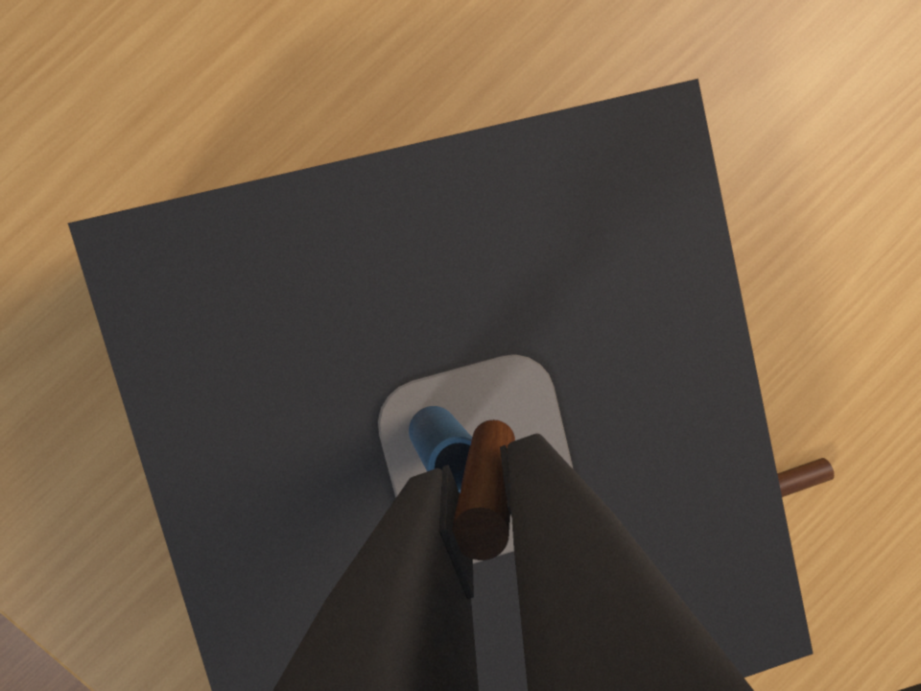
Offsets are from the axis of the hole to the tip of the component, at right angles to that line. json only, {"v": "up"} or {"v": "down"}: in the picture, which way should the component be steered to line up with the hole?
{"v": "down"}

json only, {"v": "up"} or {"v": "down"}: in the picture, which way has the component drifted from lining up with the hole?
{"v": "up"}

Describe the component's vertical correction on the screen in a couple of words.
Move it down

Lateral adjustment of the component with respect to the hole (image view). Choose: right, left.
Left

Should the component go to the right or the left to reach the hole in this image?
The left

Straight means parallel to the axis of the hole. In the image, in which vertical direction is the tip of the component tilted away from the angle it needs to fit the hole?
Up

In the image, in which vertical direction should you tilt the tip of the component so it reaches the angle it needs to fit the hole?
Down

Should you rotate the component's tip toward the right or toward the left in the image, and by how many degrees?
Toward the left, 15°

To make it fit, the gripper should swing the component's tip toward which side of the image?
Left

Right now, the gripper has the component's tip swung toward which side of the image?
Right
